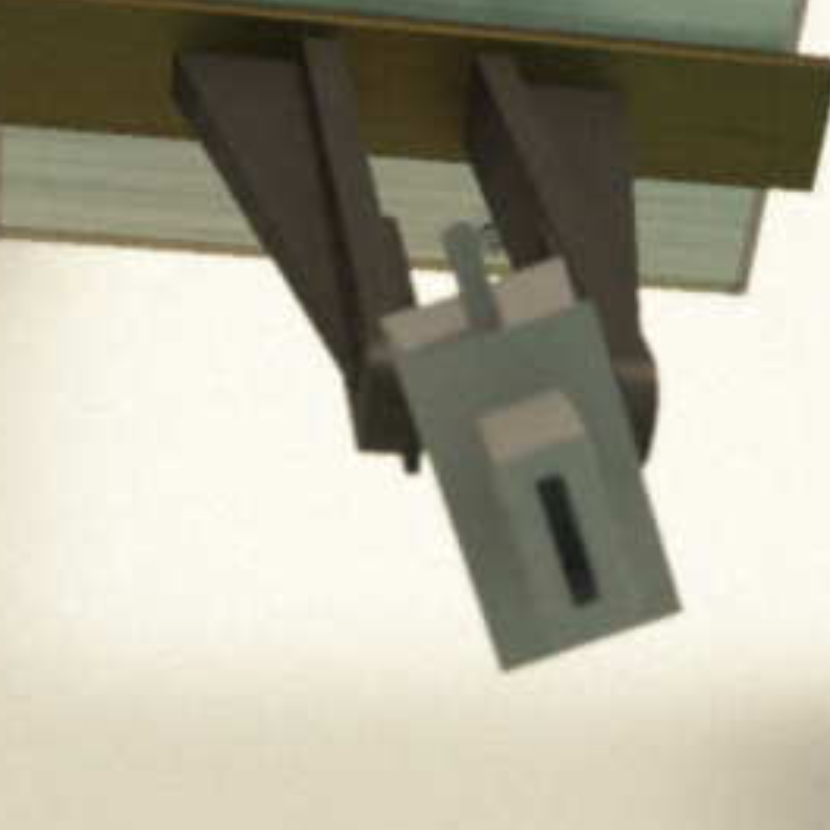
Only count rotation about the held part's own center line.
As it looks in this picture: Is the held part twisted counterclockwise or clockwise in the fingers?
Counterclockwise
